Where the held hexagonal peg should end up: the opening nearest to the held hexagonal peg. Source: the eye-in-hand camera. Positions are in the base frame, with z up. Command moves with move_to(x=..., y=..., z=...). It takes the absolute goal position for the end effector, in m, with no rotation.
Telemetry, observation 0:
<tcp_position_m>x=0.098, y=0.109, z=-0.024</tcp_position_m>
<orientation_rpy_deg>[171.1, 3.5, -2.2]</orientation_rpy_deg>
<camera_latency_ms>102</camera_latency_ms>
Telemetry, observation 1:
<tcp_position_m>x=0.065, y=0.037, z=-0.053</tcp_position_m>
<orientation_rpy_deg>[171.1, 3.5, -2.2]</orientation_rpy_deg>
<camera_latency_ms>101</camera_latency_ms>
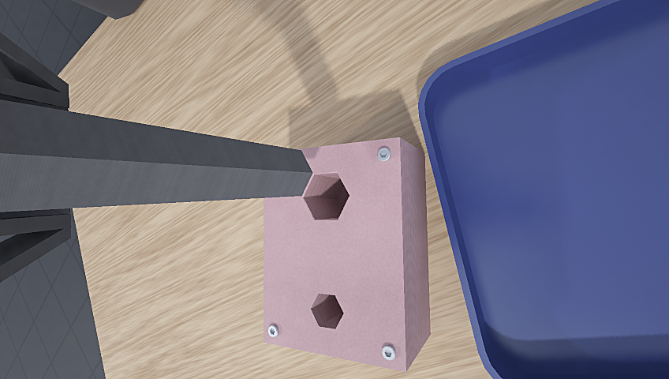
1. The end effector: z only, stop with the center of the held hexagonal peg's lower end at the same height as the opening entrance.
move_to(x=0.065, y=0.037, z=-0.072)
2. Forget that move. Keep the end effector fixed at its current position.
move_to(x=0.065, y=0.037, z=-0.053)
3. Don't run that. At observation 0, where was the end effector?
x=0.098, y=0.109, z=-0.024
